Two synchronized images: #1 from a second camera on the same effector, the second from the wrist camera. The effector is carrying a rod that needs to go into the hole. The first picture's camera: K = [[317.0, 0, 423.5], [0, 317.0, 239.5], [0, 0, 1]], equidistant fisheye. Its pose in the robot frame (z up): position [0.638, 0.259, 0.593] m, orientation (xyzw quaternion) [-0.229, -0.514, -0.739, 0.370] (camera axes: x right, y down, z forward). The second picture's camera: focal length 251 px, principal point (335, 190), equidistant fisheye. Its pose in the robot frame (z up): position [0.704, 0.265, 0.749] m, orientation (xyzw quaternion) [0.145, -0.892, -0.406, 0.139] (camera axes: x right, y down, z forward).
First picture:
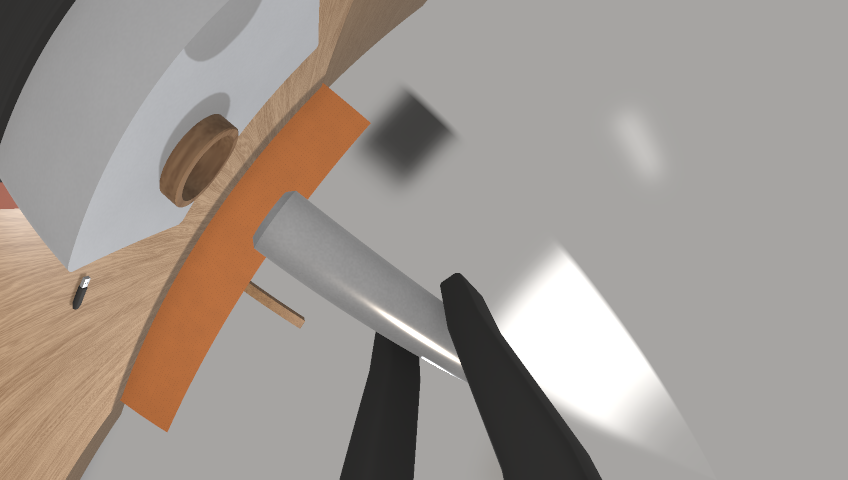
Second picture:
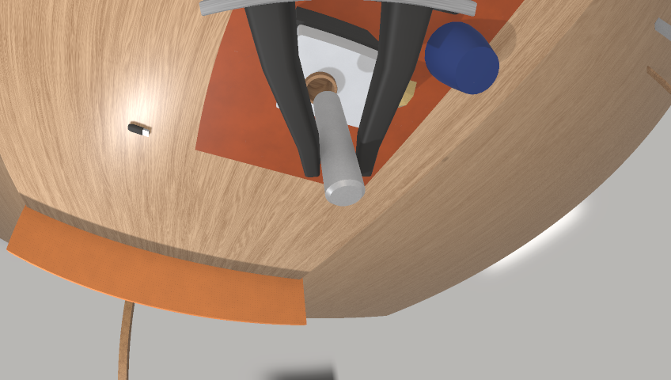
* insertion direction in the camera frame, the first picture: [-0.72, -0.59, -0.37]
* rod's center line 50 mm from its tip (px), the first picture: (404, 312)
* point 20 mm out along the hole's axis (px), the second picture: (322, 102)
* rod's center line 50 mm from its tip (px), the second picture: (335, 143)
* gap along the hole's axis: 23.6 mm
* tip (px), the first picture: (269, 214)
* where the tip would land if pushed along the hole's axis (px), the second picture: (323, 87)
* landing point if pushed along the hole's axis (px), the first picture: (206, 163)
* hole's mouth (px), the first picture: (208, 168)
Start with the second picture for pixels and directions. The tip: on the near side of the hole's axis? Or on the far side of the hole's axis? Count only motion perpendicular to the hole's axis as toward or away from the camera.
near side
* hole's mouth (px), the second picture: (320, 90)
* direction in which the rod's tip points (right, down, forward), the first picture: [-0.72, -0.59, -0.37]
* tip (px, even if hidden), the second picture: (326, 101)
